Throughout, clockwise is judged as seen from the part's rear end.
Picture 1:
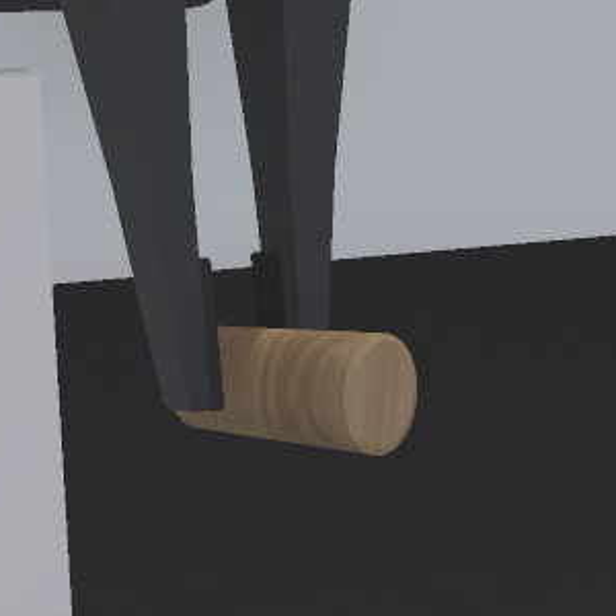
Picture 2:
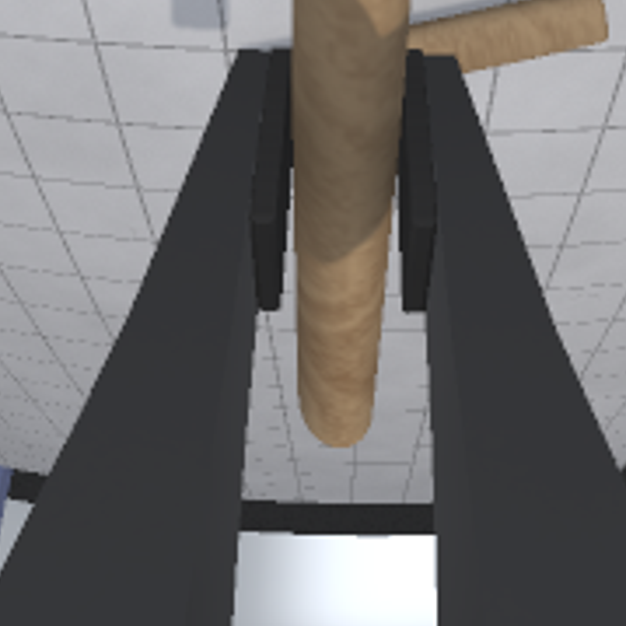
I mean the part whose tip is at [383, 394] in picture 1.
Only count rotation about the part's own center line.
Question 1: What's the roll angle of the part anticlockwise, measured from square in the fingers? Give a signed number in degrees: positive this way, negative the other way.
10
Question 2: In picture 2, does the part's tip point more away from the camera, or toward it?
Away
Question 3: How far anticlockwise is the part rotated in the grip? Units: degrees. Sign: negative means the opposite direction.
10
